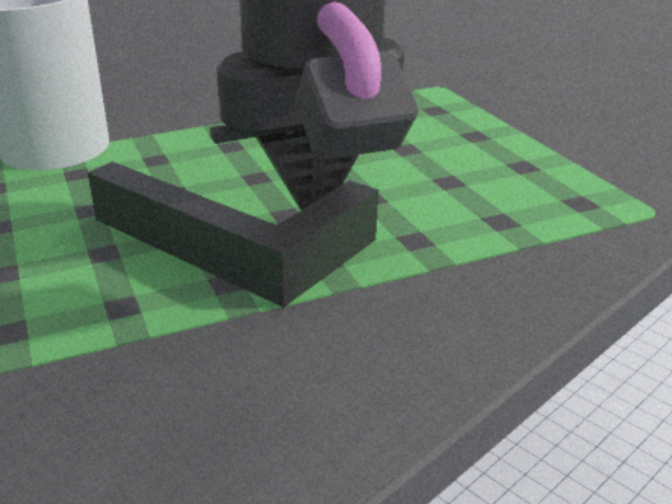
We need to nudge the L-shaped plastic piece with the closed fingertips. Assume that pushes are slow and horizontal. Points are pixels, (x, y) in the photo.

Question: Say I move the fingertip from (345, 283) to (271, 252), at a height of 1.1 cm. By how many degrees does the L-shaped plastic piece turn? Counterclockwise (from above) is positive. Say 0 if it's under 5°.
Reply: 0
